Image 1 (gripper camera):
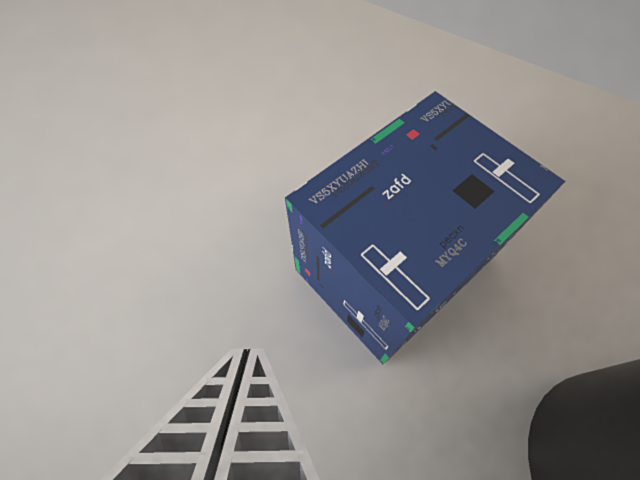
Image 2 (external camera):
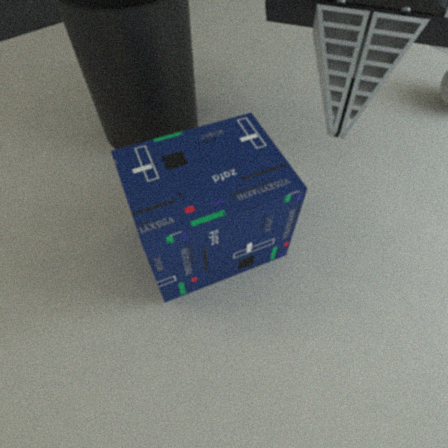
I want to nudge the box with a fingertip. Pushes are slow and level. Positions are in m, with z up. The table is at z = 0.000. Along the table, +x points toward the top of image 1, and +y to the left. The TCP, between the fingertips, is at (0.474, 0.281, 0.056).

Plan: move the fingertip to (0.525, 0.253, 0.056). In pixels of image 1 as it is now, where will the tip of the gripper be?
(334, 221)

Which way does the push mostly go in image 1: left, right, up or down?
up

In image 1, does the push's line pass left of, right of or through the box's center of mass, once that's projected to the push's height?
Left of it

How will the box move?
It slides, and turns clockwise by about 10° (seen from above).

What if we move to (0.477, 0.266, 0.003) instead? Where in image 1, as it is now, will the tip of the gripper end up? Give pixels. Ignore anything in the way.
(303, 378)

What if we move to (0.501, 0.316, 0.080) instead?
(118, 250)

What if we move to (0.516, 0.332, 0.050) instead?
(124, 249)
